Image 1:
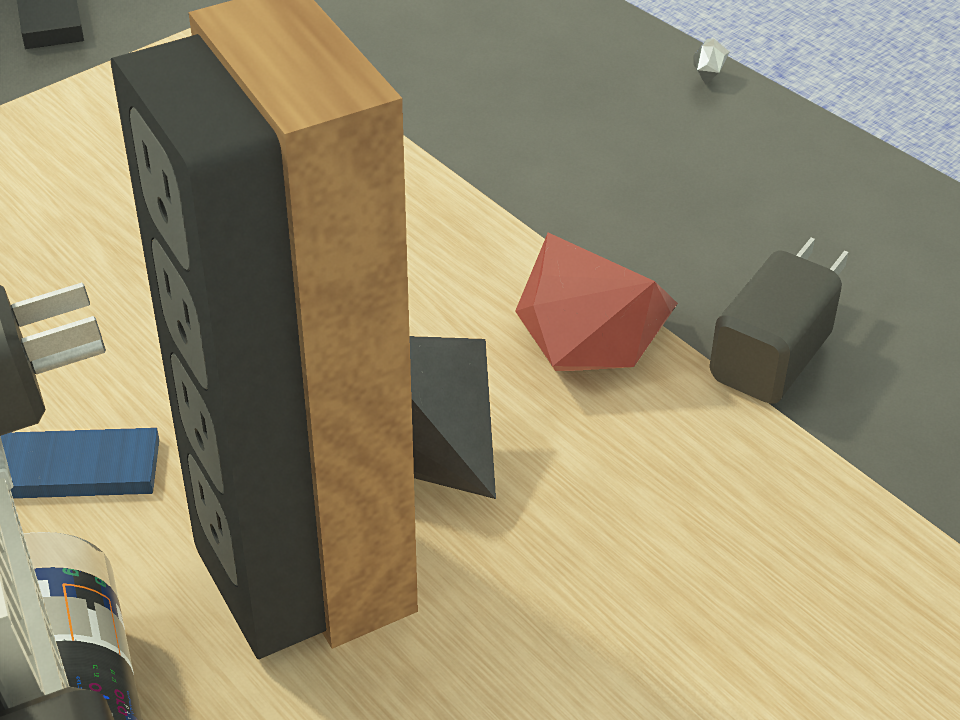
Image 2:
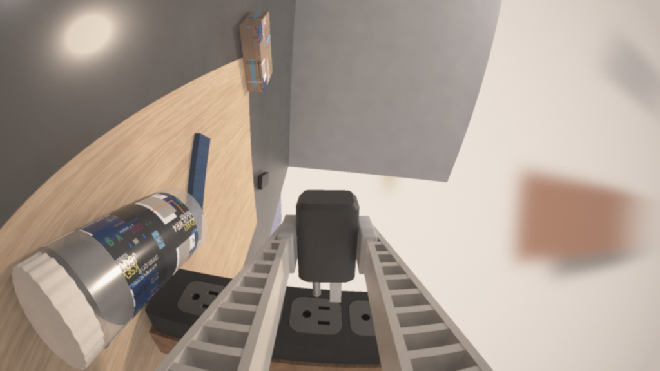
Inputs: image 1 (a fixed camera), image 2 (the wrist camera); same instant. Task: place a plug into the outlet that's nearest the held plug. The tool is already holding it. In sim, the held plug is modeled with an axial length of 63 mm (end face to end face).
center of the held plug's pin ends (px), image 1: [98, 325]
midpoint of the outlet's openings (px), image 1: [179, 314]
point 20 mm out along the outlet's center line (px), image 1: [101, 341]
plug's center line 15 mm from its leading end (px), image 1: [36, 345]
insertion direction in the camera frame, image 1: [0.88, -0.33, 0.35]
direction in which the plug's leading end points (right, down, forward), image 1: [0.93, -0.31, 0.22]
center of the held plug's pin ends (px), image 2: [326, 294]
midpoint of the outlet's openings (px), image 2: [315, 314]
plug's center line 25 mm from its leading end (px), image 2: [326, 260]
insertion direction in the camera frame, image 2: [-0.10, 0.91, 0.40]
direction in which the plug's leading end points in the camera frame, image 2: [-0.02, 0.96, 0.28]
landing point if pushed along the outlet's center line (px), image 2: [323, 315]
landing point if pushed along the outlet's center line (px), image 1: [176, 299]

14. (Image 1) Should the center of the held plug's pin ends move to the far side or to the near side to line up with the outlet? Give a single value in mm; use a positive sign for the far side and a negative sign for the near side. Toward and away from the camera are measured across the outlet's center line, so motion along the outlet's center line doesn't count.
3.4

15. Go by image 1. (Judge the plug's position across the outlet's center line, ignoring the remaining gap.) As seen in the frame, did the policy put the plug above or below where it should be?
Above

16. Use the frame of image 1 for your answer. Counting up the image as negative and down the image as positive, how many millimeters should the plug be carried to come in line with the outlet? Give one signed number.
+3.8 mm

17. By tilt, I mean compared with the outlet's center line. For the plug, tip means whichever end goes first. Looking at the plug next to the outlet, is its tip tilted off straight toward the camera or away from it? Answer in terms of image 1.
Its tip is tilted off toward the camera.

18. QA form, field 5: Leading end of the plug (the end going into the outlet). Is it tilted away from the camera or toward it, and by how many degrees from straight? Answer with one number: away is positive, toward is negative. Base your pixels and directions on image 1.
-8°
